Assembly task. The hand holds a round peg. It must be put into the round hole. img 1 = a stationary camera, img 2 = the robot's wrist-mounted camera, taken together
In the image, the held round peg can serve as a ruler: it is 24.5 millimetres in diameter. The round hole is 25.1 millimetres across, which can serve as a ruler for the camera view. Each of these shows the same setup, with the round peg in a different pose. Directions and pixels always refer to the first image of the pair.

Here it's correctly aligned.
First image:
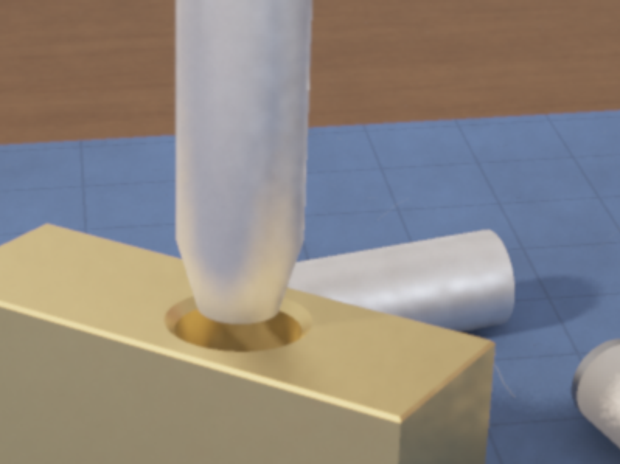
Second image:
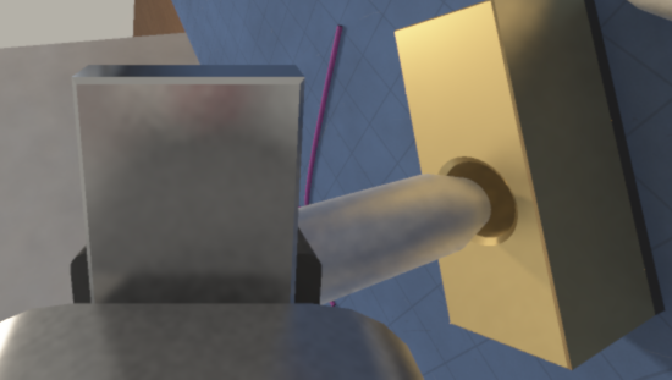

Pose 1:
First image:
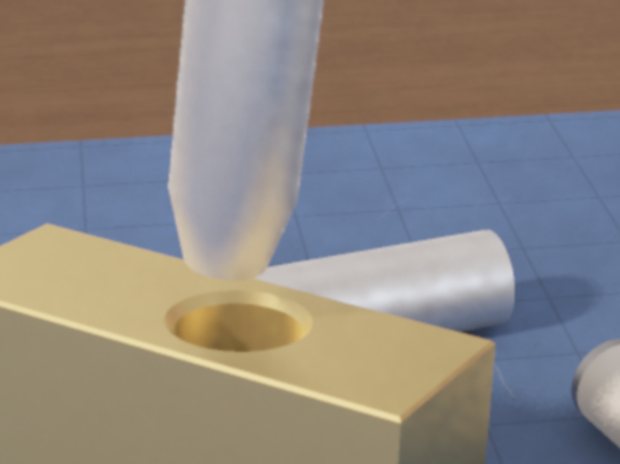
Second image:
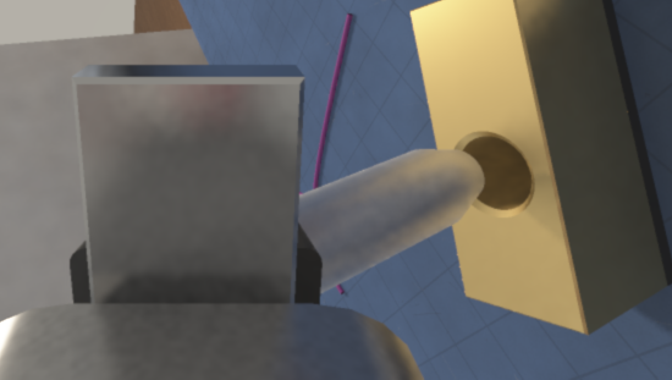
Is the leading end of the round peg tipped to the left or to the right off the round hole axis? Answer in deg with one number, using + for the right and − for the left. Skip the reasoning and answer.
-5
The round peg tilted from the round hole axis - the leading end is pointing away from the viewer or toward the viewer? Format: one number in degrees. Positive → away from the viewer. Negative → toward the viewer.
3
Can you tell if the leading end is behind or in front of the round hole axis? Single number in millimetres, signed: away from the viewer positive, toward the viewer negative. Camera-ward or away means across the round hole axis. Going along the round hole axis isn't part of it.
0.4

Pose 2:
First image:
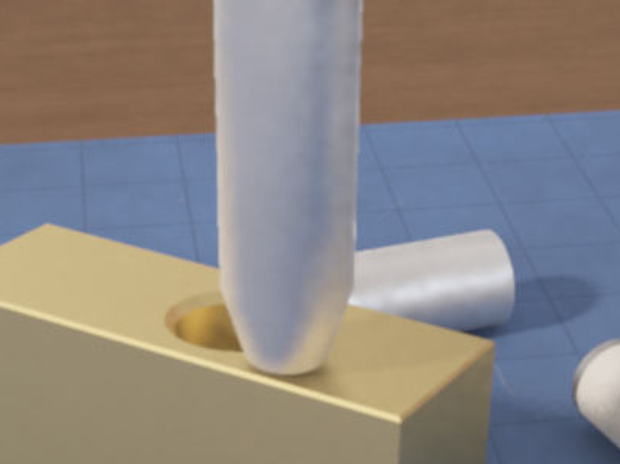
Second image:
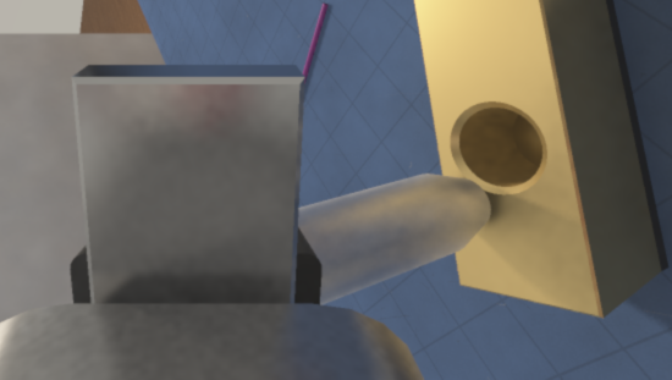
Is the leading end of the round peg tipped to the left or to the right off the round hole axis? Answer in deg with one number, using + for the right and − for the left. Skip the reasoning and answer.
1
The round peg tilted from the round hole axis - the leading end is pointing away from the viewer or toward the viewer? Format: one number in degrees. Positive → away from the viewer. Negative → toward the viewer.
8
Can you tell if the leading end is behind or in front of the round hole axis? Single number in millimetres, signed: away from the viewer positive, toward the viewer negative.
-17.9

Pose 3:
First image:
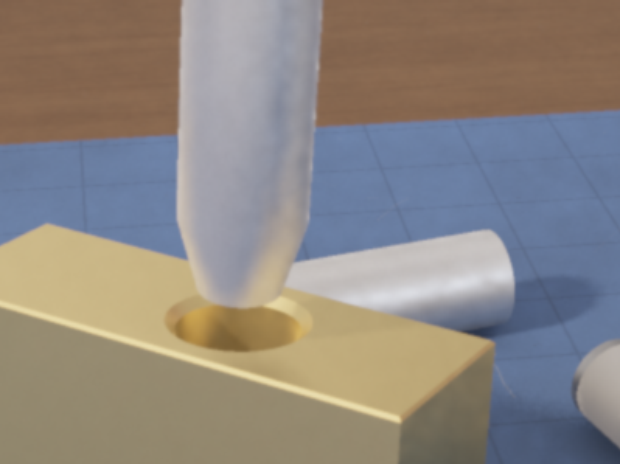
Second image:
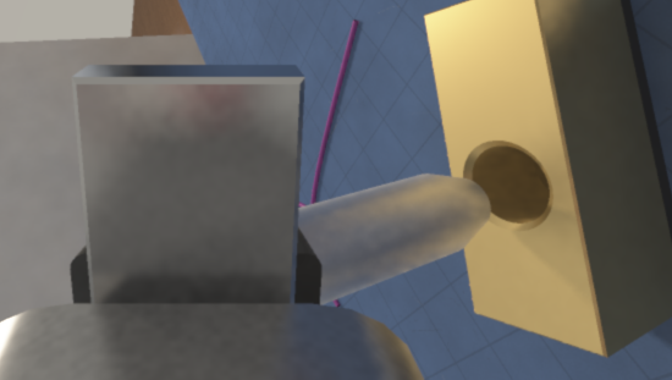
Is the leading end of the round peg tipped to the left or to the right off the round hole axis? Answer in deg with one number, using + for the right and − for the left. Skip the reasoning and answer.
-1
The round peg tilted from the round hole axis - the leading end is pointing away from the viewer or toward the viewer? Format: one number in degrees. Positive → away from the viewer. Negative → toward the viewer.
2
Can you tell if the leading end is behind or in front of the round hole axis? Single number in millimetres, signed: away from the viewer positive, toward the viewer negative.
-8.0

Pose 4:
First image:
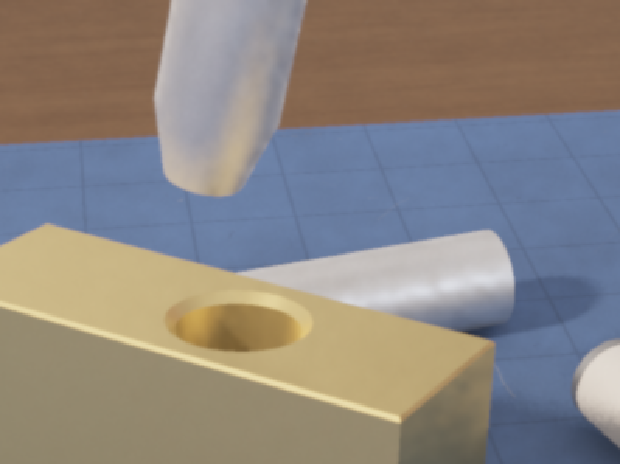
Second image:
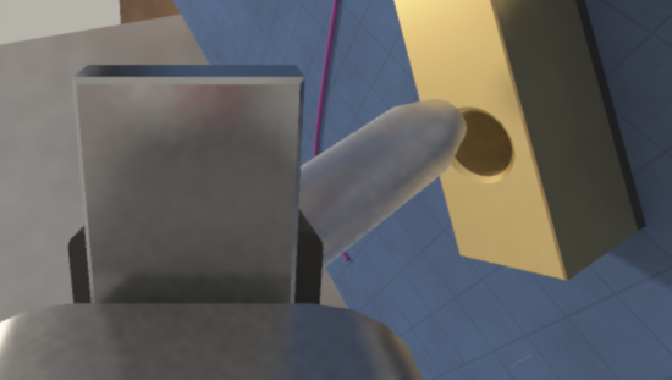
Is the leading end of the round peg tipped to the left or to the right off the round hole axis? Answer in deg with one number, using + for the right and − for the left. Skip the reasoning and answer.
-10
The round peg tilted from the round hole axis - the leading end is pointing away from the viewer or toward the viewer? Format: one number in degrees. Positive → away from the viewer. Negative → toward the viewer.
6
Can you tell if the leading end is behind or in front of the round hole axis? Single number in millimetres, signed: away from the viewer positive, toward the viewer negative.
15.5
